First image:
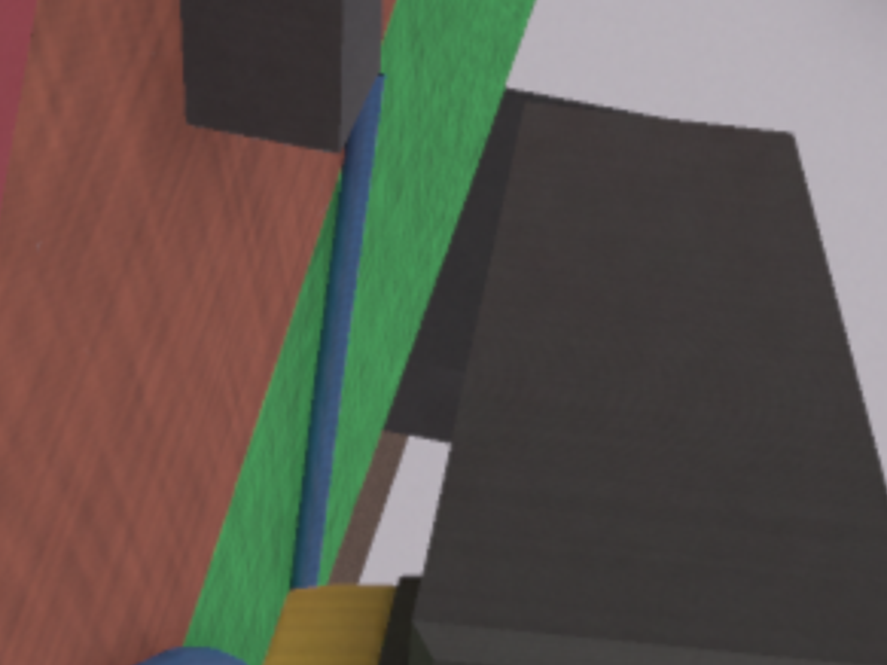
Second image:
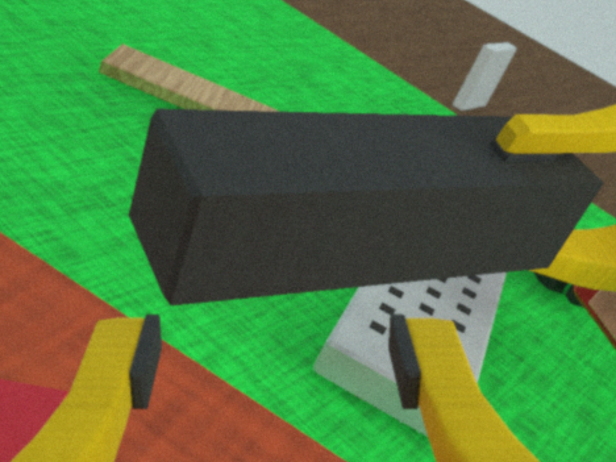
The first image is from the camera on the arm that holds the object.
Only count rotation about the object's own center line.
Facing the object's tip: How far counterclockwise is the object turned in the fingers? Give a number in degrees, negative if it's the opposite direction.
7
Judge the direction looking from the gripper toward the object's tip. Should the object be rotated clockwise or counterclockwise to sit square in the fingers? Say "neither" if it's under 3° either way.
Counterclockwise
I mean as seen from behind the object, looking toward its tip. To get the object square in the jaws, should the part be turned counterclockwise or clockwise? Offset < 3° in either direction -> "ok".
Counterclockwise
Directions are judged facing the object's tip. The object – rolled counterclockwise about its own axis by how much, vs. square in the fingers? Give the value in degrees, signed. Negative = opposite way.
7
